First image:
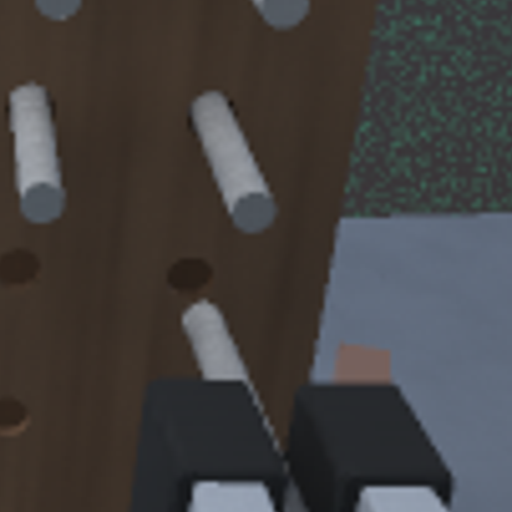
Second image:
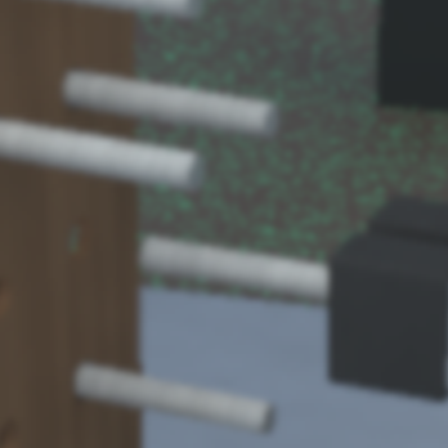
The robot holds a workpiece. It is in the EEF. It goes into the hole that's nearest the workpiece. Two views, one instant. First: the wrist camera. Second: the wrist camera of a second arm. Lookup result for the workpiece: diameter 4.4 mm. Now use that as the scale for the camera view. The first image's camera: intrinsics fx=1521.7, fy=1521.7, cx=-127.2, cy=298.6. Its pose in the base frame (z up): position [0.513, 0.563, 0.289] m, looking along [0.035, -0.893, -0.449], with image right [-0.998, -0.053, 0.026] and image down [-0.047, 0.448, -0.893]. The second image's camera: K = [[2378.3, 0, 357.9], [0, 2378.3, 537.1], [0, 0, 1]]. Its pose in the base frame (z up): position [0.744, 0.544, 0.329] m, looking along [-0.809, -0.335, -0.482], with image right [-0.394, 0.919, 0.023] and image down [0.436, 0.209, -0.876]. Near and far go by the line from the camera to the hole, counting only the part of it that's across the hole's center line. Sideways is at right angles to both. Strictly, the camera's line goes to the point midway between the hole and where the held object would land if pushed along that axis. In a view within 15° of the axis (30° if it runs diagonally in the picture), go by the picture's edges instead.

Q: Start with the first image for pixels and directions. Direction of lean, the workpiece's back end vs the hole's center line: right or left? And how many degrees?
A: 3 deg right
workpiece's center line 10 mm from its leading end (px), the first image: (219, 360)
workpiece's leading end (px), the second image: (148, 253)
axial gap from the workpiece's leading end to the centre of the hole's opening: 10.4 mm

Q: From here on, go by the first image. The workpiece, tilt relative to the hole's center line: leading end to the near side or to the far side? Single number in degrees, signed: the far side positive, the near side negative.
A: -1

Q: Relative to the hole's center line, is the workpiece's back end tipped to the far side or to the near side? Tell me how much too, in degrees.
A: 1 deg to the far side
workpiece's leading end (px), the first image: (201, 319)
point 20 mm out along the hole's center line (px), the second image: (212, 264)
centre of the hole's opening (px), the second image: (80, 239)
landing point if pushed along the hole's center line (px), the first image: (190, 280)
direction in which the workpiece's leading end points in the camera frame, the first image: [0.00, -0.45, 0.89]
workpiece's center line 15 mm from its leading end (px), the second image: (251, 270)
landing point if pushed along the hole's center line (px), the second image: (80, 240)
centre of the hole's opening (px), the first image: (190, 278)
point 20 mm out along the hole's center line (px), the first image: (214, 356)

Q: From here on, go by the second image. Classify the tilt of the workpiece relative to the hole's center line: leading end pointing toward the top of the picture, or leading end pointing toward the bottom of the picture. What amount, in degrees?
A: 1 deg down
